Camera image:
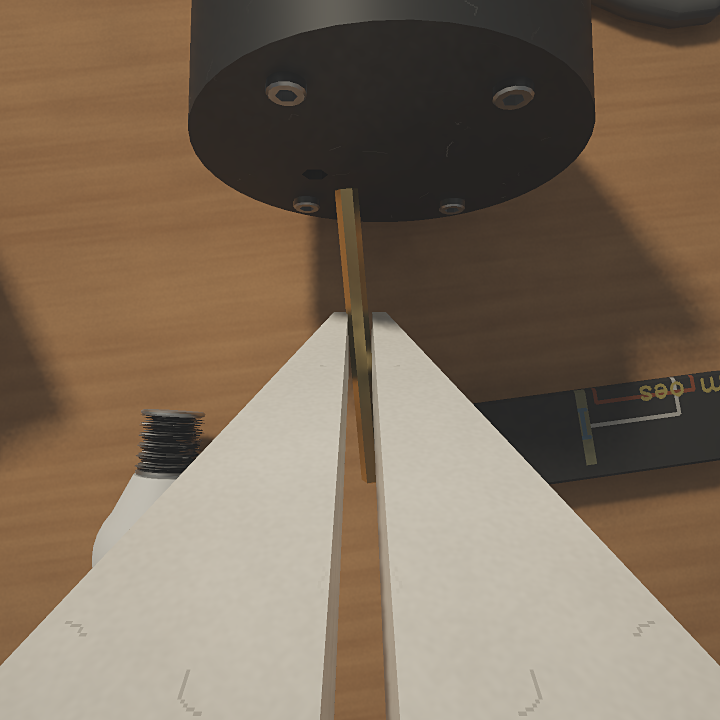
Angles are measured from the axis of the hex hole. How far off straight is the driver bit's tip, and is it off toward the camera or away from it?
17°, toward the camera
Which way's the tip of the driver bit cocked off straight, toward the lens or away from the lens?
Toward
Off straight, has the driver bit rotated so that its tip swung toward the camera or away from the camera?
Toward the camera
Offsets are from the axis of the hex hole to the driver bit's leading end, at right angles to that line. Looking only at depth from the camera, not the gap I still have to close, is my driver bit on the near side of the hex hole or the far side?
It's on the near side.
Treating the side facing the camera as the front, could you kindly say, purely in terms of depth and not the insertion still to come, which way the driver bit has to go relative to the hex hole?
Toward the back
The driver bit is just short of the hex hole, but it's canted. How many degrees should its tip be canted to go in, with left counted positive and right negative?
-6°
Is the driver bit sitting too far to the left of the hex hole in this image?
No
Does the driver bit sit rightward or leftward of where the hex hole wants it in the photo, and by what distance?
Rightward, 6.0 mm
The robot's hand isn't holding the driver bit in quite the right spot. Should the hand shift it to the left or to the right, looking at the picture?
It should shift it to the left.
